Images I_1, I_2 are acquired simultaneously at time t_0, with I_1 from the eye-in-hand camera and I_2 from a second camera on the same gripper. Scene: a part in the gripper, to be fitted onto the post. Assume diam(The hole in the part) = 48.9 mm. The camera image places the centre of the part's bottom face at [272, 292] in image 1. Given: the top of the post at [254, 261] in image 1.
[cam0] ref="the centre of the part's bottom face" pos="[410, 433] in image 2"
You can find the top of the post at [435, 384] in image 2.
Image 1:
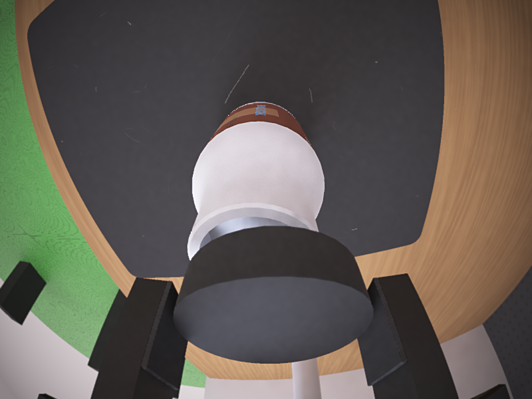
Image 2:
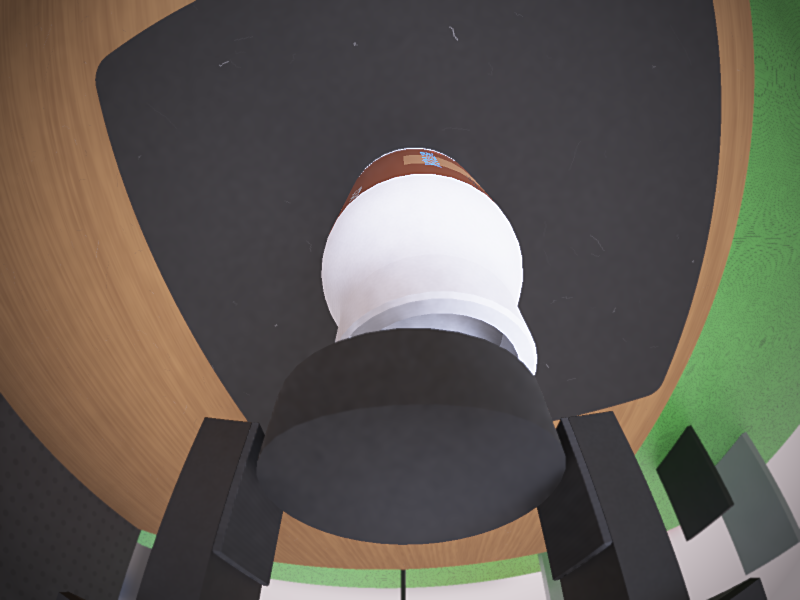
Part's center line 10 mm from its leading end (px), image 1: [273, 320]
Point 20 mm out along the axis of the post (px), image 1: [252, 312]
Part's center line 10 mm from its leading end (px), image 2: [411, 476]
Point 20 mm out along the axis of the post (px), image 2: [443, 461]
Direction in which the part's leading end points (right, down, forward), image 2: [0.00, -0.54, 0.84]
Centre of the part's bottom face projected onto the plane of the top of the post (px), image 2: [408, 386]
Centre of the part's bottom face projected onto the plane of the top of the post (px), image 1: [271, 261]
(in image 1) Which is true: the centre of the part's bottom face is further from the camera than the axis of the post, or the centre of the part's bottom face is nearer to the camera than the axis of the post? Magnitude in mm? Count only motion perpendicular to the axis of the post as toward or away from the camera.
Nearer, 0.5 mm
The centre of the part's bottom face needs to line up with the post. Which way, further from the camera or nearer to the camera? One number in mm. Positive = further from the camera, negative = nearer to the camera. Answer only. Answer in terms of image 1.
0.5
